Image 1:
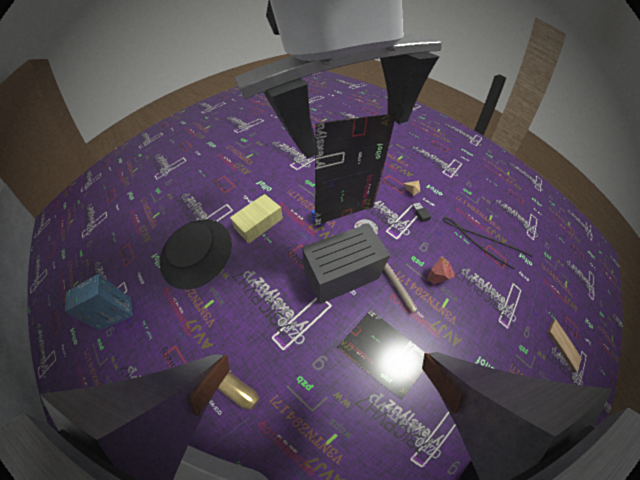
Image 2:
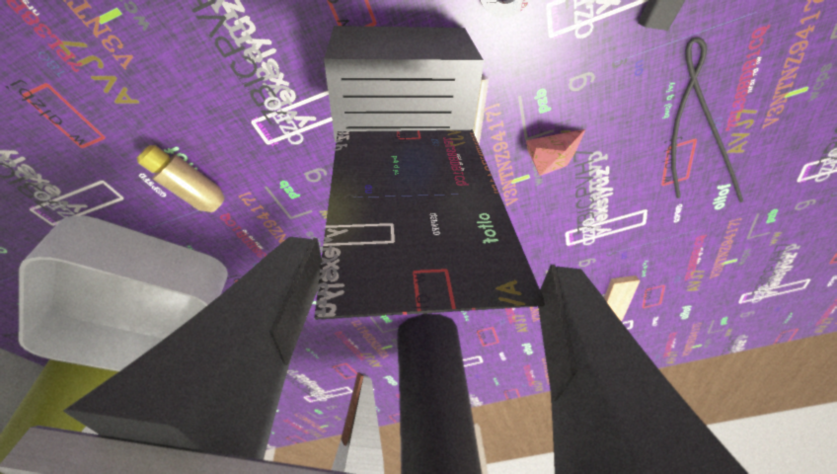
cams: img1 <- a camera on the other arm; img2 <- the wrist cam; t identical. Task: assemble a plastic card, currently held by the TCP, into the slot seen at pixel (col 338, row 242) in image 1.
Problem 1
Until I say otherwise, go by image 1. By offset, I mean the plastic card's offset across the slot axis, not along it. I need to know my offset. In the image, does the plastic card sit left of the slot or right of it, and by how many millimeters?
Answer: Right of it, 3.0 mm
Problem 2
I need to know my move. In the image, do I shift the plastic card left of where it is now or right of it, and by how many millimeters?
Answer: Left of it, 3.0 mm
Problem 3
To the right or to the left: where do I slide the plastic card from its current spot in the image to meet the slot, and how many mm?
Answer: To the left, 3.0 mm
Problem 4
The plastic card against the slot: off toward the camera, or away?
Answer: toward the camera
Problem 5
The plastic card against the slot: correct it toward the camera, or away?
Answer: away
